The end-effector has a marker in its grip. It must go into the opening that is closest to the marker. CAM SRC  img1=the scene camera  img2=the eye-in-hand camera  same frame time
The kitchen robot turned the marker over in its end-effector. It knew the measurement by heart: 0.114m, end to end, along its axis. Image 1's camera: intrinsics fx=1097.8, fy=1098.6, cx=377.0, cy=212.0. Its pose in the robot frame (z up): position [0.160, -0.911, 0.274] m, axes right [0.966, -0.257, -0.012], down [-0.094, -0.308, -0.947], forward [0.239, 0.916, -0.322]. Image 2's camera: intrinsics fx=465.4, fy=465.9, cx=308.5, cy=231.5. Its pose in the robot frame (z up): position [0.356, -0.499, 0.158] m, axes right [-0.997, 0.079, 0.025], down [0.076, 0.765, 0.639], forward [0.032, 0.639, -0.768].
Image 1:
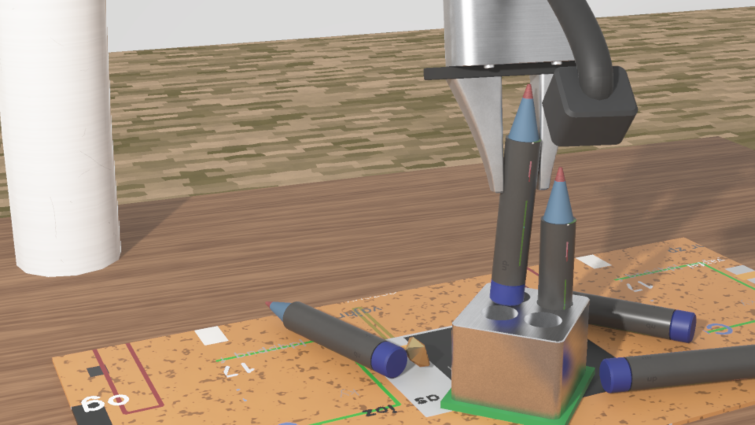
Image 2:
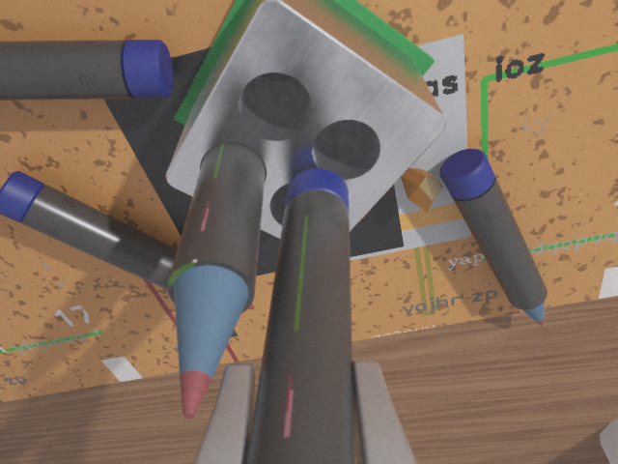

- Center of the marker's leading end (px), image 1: (506, 300)
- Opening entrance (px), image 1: (512, 296)
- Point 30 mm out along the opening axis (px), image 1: (513, 242)
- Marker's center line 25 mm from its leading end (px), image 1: (511, 254)
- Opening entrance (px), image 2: (301, 207)
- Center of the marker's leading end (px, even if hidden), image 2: (318, 192)
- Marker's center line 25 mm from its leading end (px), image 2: (314, 250)
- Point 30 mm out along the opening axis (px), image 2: (302, 278)
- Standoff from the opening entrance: 0.8 mm
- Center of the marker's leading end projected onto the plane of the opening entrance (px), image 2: (317, 191)
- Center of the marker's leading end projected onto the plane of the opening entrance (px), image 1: (506, 301)
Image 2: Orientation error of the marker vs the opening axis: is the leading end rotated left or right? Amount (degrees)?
4° right
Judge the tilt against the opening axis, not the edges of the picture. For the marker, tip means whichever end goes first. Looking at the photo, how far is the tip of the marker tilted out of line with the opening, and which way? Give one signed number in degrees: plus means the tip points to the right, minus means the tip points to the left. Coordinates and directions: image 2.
4°
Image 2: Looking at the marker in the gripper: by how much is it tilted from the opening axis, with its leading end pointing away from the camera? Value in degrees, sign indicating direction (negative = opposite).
0
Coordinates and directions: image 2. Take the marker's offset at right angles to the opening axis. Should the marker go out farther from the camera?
Yes
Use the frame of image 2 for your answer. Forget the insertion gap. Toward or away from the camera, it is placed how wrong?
Too much toward the camera
